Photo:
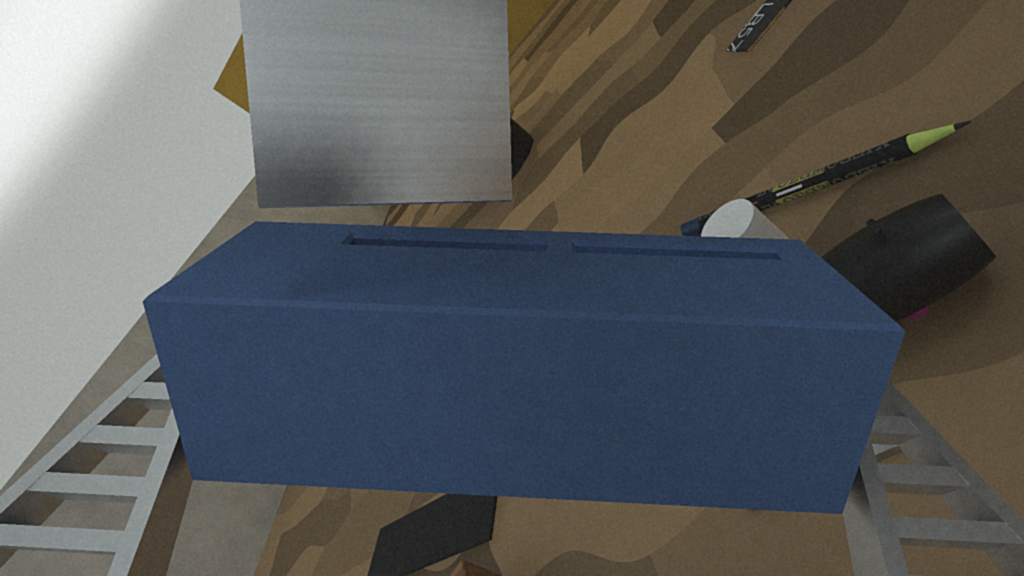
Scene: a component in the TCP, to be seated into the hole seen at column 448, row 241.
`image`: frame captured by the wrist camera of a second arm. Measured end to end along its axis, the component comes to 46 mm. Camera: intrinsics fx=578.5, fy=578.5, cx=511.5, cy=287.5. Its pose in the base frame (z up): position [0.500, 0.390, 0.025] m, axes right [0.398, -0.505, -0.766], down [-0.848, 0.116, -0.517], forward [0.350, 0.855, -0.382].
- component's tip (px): (392, 204)
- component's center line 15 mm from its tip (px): (384, 74)
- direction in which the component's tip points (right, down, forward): [0.03, 0.99, 0.15]
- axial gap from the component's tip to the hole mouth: 9.7 mm
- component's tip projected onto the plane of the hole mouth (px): (397, 278)
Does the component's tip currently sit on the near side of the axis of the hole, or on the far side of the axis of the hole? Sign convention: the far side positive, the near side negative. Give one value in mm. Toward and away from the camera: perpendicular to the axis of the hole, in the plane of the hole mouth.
-12.8
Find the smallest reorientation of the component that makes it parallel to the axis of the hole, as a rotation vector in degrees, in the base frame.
[8, -6, -13]
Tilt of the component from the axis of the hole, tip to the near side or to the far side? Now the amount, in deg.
17° to the near side
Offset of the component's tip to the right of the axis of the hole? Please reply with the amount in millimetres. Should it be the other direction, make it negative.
-7.1
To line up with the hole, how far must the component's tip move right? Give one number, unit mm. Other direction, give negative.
7.1
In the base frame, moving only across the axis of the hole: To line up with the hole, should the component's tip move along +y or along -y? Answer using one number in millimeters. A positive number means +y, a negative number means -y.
7.5
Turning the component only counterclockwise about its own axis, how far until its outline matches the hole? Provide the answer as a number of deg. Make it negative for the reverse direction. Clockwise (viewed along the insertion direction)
-22
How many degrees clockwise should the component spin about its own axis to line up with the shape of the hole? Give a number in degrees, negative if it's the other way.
22
